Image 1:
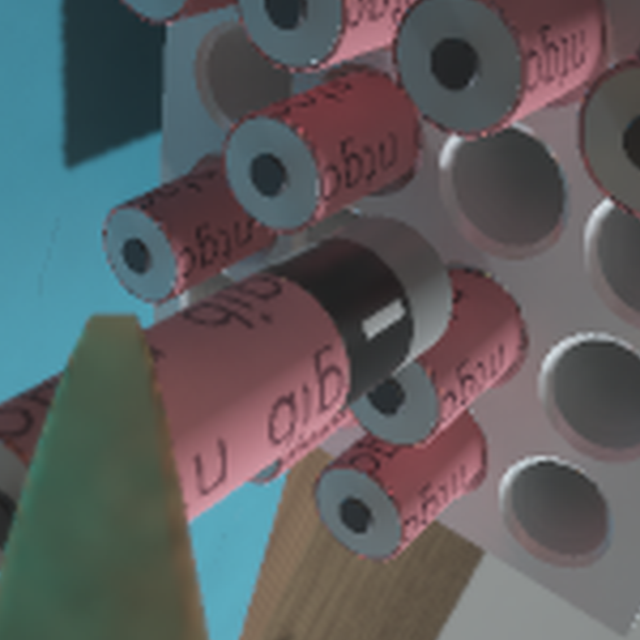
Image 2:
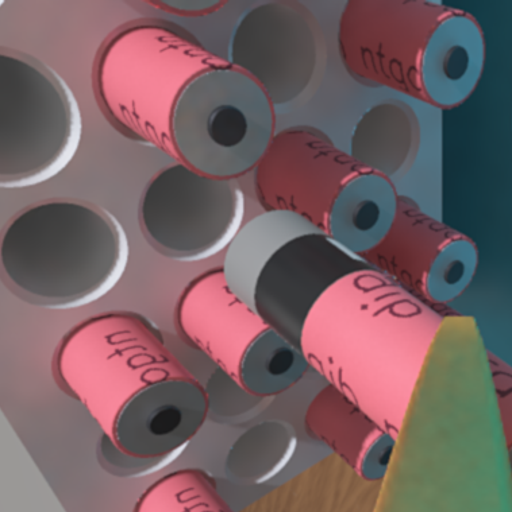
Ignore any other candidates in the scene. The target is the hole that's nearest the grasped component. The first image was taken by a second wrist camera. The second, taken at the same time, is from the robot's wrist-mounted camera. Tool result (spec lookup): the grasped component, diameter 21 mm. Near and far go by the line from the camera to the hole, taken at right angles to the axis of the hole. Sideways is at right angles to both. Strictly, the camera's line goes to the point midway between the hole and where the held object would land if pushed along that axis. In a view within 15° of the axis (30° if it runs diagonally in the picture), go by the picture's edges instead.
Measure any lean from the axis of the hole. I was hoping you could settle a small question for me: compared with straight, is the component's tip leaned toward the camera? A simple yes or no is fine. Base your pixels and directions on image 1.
No
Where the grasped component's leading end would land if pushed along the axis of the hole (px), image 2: (188, 196)
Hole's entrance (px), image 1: (502, 190)
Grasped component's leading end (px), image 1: (389, 285)
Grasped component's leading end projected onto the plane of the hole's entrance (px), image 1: (498, 209)
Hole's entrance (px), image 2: (193, 211)
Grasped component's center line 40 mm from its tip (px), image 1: (207, 397)
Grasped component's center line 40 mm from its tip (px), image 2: (399, 361)
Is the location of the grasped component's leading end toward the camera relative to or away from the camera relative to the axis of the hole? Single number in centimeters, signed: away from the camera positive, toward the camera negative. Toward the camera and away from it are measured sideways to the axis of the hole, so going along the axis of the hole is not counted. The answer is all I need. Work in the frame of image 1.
0.30
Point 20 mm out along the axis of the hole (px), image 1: (445, 228)
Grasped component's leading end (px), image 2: (272, 258)
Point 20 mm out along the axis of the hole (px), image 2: (237, 244)
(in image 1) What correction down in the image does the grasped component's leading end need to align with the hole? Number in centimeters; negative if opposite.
-0.23
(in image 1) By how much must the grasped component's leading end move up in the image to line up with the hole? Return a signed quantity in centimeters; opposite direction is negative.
0.23
